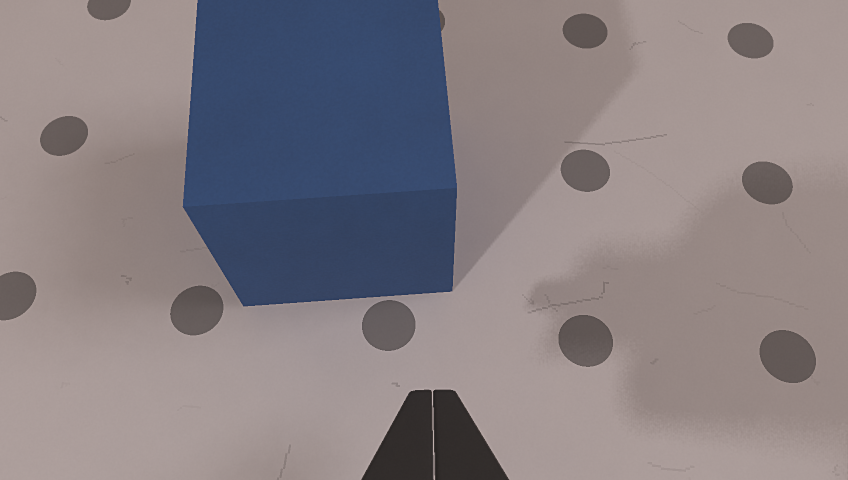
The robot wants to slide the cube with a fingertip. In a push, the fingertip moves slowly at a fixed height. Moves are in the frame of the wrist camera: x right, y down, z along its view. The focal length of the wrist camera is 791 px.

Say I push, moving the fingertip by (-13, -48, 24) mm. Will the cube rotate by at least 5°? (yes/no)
yes

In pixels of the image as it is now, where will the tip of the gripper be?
(376, 175)

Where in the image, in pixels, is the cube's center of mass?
(333, 154)

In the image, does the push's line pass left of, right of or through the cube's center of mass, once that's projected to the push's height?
Right of it

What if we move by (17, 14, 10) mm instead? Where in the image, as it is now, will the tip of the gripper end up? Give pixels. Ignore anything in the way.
(507, 448)

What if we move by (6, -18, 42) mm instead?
(454, 297)

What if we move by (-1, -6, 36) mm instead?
(426, 346)

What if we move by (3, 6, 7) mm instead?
(446, 418)

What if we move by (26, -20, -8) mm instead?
(565, 302)

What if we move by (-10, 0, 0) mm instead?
(382, 396)
